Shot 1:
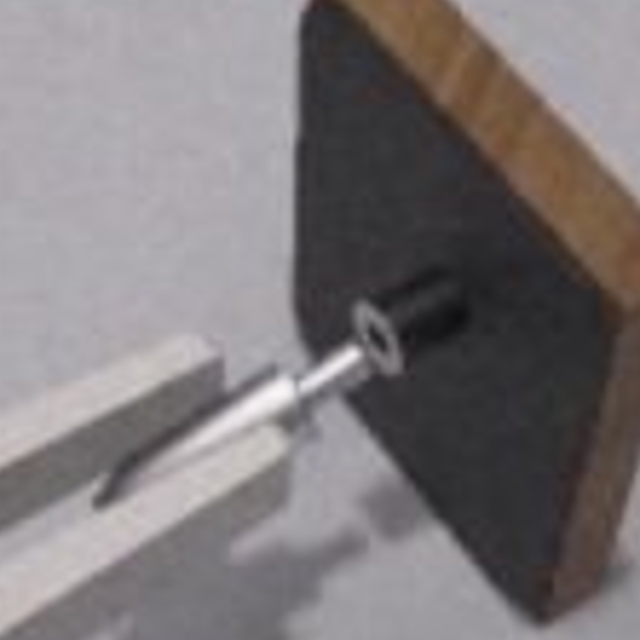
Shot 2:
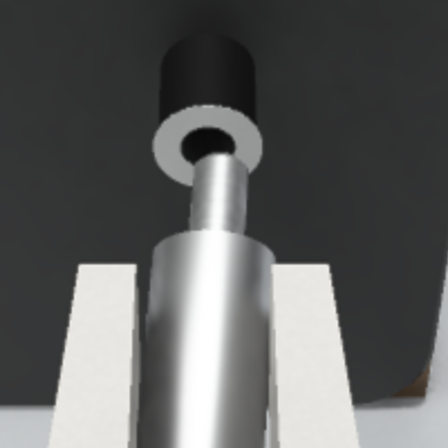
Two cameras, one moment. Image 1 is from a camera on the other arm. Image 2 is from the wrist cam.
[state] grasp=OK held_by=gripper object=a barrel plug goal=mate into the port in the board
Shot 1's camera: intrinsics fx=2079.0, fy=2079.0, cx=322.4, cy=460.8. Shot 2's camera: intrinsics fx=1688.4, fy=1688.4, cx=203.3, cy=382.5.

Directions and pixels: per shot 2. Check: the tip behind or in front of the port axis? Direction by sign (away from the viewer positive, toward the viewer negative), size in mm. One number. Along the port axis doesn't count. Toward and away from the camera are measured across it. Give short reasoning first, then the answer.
Shot 2: tip at (221, 163), port at (207, 147)
Shot 1: tip at (366, 353), port at (377, 338)
Let g be the gap along the axis, d the offset away from shot 2's camera, and s the offset to the right in shot 2
s ≈ 1.4 mm
In shot 2 it looks 1.5 mm out along the axis: 0.66 g + 0.75 d = 1.5
In shot 1 it looks 2.3 mm out along the axis: 0.93 g + 0.31 d - 0.17 s = 2.3
Solving: g = 2.9 mm, d = -0.6 mm
Answer: -0.6
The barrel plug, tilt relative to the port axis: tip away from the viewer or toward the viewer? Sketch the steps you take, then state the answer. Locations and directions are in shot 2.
If it were straight, the barrel plug would be seen about 42° from end-on
It's seen about 59° from end-on
Its tail end leans 59 - 42 = 17° away from the viewer, so its tip points toward the viewer
Answer: Toward
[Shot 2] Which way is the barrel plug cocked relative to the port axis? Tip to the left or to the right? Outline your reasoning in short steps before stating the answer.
Tip at (221, 163)
20 mm back along its center line: (207, 343)
If it were straight, that would be at (223, 309)
The difference has a component of 15.8 px to the left
At about 10.65 px/mm, that's 15.8 / 10.65 = 1.5 mm
Its tail end leans asin(1.5 / 20) = 4° that way, so its tip points to the right
Answer: Right
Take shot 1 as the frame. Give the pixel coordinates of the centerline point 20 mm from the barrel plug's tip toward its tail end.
(242, 434)
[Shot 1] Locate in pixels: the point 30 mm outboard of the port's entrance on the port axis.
(191, 442)
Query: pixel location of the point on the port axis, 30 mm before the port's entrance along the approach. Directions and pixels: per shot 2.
(208, 371)
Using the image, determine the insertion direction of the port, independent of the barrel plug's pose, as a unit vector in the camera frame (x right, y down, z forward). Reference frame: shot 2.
[0.00, -0.76, 0.65]
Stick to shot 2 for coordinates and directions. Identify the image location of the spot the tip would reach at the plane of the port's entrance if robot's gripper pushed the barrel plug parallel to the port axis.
(221, 143)
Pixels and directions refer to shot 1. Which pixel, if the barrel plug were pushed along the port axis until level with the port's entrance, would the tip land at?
(383, 343)
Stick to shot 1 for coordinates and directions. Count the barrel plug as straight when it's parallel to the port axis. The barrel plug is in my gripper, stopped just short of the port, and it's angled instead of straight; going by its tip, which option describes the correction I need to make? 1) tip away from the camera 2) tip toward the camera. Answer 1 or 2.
1
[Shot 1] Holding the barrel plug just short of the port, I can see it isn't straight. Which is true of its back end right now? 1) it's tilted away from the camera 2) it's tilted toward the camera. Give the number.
1
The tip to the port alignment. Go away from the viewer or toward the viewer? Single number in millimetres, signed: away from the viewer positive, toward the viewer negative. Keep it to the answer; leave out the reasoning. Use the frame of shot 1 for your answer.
+1.1
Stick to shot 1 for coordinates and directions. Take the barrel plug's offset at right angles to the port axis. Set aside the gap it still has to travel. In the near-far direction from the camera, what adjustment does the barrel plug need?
Move it farther from the camera.
